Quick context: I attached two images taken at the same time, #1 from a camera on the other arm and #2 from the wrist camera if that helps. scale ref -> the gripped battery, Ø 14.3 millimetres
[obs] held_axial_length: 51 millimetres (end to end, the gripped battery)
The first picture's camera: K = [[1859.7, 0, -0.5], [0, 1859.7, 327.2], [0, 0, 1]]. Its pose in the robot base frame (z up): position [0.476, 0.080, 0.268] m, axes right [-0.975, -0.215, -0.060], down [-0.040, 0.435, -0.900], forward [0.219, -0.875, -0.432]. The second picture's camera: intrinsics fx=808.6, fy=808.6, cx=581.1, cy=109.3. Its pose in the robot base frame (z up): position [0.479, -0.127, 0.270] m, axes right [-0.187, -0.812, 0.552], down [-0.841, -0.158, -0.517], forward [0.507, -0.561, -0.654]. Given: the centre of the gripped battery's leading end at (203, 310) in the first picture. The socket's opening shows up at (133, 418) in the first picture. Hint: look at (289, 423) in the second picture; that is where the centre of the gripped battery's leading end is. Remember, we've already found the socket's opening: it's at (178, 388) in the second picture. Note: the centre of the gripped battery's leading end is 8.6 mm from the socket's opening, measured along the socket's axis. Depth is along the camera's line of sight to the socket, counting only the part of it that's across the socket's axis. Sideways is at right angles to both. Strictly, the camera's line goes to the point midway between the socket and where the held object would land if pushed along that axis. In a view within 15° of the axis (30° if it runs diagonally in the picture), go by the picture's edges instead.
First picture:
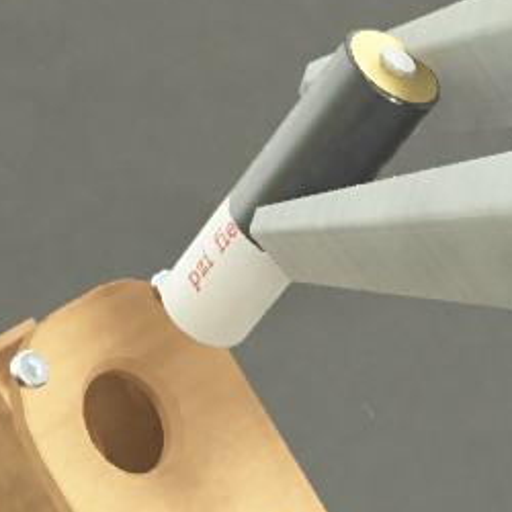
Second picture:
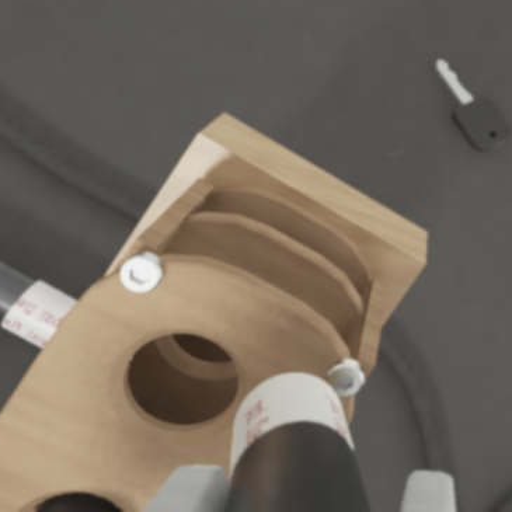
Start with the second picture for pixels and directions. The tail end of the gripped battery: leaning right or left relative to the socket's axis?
Right

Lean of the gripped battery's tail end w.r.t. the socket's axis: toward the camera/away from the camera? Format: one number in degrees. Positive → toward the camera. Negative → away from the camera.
16

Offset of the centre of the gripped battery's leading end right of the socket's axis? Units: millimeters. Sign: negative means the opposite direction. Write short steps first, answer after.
Tip at (289, 423), socket at (178, 388)
Gap along the axis ≈ 8.6 mm
Pushed straight in, it lands at (299, 390)
Its miss has a component of 112.1 px right
Scale that way ≈ 6.99 px/mm
Offset = 112.1 / 6.99 = 16.0 mm
=> 16.0
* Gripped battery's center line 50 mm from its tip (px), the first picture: (394, 66)
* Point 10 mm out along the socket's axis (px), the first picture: (177, 394)
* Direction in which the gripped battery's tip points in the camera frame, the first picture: [-0.42, 0.62, 0.66]
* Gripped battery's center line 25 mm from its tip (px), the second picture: (296, 501)
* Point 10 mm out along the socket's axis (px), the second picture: (155, 428)
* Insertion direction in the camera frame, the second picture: [-0.17, -0.20, 0.97]
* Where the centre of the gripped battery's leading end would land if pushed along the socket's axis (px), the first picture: (166, 332)
